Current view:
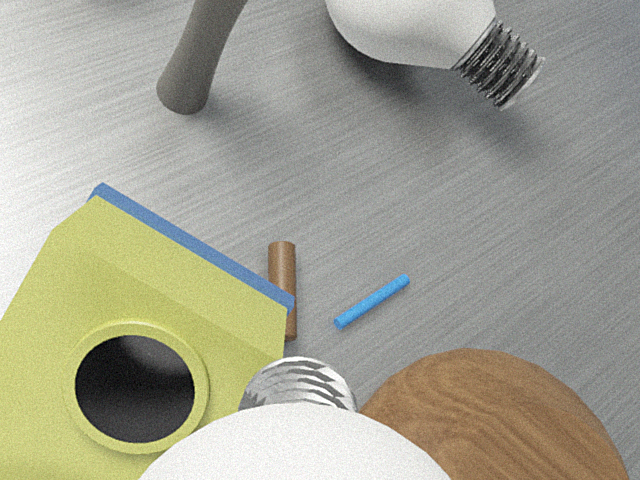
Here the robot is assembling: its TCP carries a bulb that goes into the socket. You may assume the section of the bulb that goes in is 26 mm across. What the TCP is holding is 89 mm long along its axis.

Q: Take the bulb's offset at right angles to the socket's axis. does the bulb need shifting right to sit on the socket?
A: no
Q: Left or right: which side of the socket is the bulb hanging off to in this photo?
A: right
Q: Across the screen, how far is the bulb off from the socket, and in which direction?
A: 35.6 mm to the right
